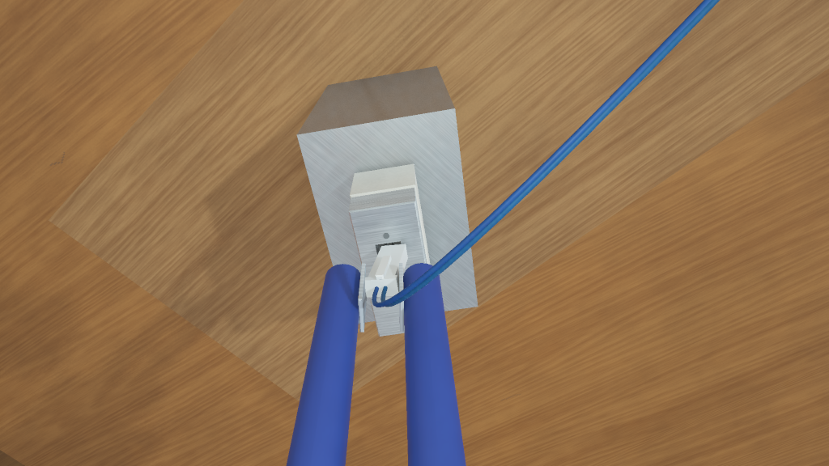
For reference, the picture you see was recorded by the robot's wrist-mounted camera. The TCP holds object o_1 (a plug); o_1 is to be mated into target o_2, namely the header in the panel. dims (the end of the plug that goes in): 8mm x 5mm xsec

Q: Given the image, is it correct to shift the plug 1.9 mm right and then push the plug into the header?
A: No. That move goes the wrong way. Swing the plug's rear end 9.0° right and 4.2° to the far side, pivoting on its tip. Move the plug 1.9 mm left. Then guide it straight in.

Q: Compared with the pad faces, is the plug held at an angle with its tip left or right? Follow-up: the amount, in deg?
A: right, 9.3°

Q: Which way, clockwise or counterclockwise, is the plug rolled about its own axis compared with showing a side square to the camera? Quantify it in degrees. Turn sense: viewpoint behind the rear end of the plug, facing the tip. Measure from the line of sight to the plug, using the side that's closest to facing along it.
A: counterclockwise, 27.6°

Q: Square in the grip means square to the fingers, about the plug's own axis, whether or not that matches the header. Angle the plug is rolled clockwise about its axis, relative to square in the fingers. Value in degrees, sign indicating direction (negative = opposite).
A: -8.5

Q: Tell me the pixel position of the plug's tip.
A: (394, 251)

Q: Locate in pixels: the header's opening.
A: (389, 250)

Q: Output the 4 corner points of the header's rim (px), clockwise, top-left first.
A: (375, 244), (400, 241), (403, 255), (378, 259)

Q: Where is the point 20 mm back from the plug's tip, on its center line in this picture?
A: (383, 281)

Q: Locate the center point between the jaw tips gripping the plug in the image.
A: (382, 278)

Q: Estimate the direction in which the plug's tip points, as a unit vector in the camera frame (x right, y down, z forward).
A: [0.14, -0.40, 0.91]

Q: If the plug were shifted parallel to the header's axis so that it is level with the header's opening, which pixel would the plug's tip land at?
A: (394, 250)

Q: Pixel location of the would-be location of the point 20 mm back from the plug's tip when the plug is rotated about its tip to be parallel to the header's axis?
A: (394, 285)
